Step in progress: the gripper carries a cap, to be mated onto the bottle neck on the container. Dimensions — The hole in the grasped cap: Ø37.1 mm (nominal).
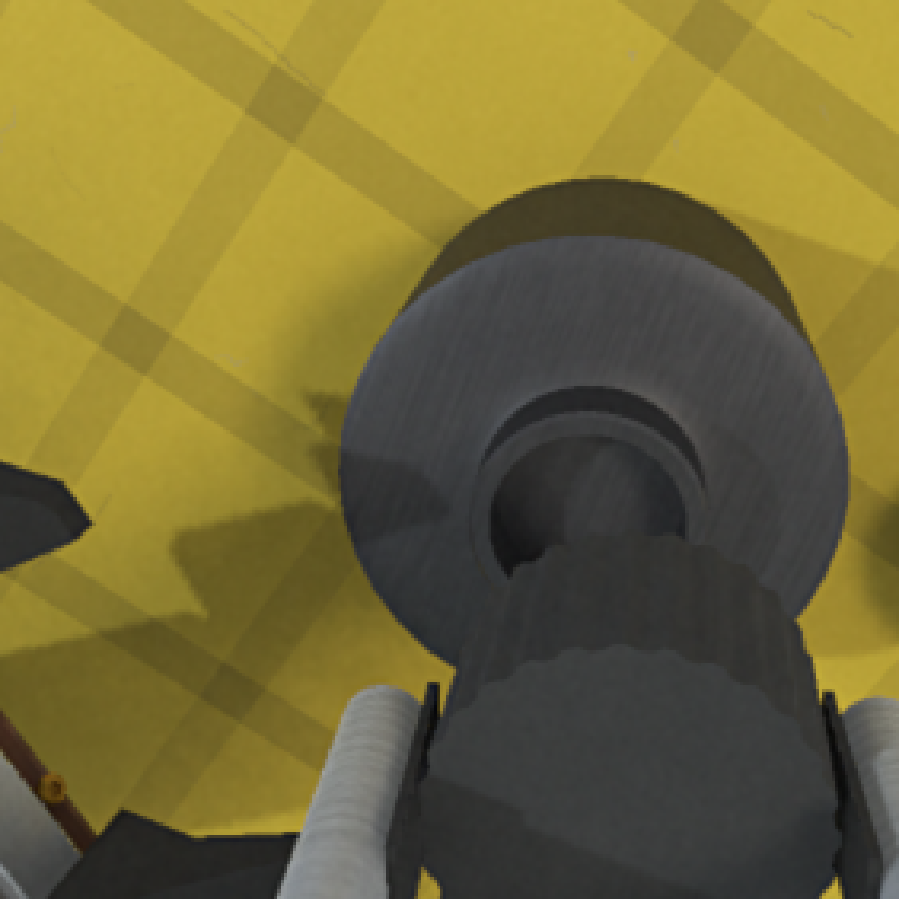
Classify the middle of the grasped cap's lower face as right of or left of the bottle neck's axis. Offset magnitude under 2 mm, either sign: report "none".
right
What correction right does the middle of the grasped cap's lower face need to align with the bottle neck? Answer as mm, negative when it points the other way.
-7.2
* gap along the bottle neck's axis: 43.3 mm
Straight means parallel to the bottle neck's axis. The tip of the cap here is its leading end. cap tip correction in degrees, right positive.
-2
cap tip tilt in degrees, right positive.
2
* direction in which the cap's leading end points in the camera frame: [0.09, -0.30, 0.95]
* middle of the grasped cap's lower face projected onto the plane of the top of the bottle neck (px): (636, 538)
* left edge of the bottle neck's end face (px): (472, 522)
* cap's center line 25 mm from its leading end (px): (625, 828)
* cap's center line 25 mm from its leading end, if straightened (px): (635, 828)
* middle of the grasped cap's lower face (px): (635, 694)
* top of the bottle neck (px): (587, 527)
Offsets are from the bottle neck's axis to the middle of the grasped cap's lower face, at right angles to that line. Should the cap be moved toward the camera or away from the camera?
toward the camera
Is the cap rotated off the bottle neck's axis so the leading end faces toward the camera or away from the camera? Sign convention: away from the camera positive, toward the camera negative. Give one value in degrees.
0
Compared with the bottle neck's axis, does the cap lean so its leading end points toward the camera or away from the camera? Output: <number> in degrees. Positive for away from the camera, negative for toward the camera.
0
